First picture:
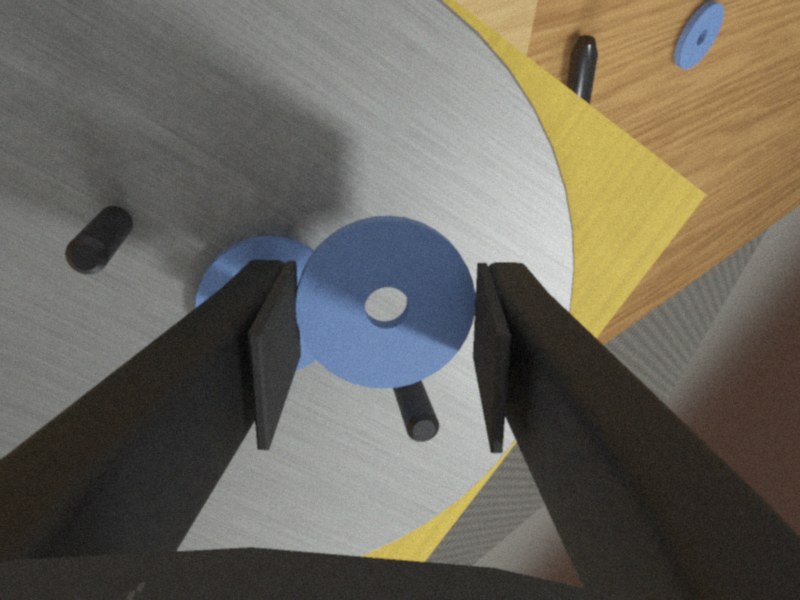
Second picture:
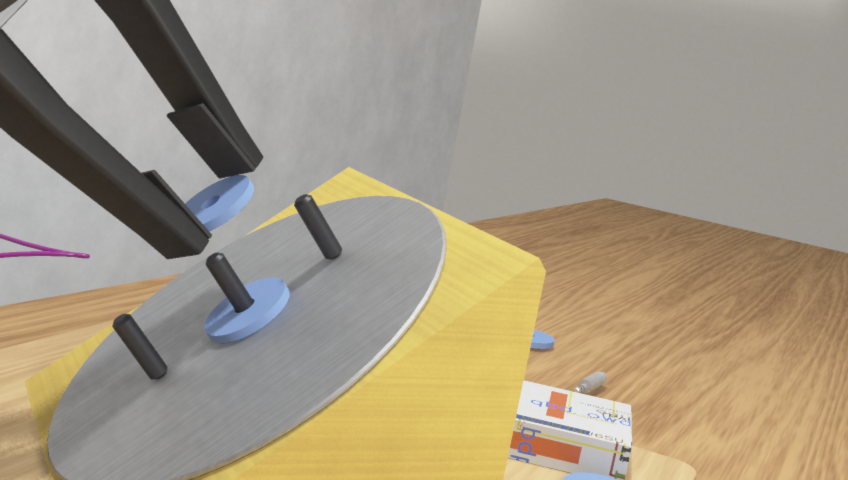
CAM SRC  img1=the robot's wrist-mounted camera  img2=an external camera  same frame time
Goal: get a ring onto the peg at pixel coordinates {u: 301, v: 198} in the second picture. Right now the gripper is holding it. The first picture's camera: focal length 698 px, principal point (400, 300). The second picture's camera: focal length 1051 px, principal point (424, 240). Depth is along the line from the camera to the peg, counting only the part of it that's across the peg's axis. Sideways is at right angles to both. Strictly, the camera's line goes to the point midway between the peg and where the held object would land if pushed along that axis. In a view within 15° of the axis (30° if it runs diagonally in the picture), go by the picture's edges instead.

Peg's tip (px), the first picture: (424, 430)
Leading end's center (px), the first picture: (385, 300)

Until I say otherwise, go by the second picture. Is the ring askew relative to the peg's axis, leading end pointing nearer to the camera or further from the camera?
Further
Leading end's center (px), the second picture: (215, 210)
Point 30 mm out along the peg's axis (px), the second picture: (264, 135)

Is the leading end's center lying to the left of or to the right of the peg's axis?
Left
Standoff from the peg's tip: 7.2 mm
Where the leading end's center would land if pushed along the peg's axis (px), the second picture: (224, 224)

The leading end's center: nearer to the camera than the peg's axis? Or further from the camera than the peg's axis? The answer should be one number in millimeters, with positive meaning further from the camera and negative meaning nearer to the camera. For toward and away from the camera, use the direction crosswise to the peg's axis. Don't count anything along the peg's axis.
20.6

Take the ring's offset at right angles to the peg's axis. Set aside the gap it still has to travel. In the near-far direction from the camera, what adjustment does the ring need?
Move it nearer the camera.

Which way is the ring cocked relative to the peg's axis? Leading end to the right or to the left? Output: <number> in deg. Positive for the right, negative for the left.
2.0
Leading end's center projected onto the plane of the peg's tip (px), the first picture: (380, 289)
